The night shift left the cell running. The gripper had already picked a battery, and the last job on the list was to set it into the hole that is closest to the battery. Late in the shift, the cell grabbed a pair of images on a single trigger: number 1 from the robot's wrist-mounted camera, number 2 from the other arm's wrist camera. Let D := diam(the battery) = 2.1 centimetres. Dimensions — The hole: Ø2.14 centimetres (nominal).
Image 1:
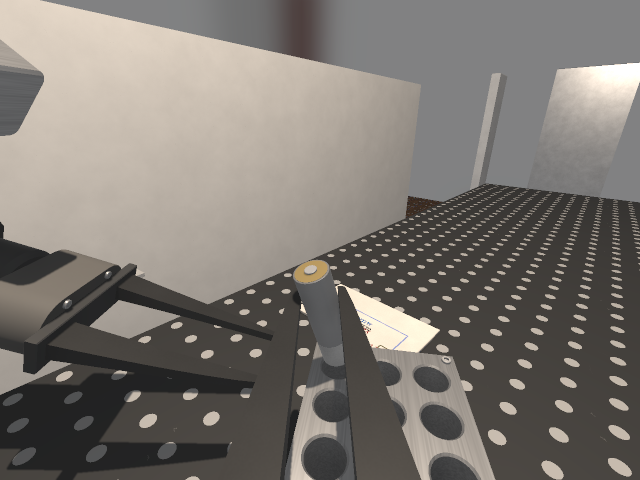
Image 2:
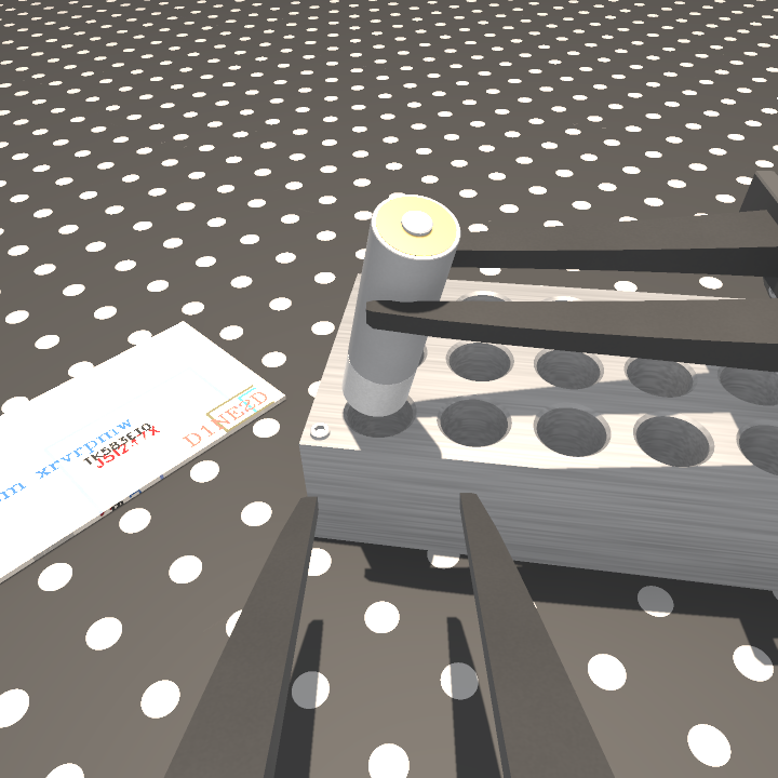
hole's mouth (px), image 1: (337,365)
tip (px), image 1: (338,352)
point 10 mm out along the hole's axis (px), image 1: (338,353)
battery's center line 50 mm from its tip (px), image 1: (319,297)
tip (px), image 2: (375,388)
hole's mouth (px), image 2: (379,411)
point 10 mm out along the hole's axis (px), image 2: (378,388)
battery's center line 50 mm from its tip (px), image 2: (402,282)
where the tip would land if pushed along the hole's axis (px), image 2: (376,411)
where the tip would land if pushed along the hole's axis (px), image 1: (337,364)
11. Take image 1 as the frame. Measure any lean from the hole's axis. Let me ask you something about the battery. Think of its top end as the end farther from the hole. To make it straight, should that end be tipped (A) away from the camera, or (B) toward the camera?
A
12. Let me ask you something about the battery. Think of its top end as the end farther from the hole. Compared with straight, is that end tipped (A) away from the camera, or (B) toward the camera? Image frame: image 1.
B
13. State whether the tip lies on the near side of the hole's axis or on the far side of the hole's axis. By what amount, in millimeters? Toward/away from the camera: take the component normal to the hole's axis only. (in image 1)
far side, 1.1 mm
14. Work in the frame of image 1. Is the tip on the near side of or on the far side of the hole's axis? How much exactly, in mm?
far side, 1.1 mm
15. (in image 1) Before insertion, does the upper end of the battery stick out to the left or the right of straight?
left
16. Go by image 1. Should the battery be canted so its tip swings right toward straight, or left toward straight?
Left
